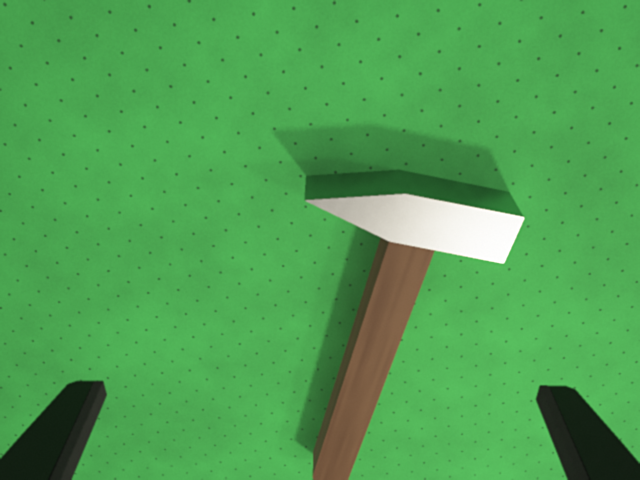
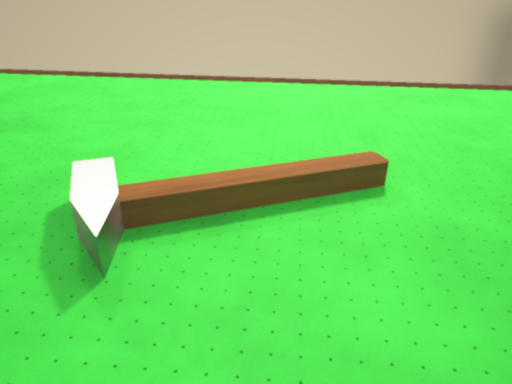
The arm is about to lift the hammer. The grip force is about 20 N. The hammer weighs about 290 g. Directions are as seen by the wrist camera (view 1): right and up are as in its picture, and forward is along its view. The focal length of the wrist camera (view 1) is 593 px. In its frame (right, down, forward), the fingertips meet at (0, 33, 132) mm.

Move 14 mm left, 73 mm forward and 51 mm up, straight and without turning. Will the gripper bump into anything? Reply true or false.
false

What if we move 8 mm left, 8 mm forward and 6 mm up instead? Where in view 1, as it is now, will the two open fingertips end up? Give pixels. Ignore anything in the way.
(84, 354) and (489, 358)

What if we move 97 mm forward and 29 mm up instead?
(196, 250) and (445, 252)
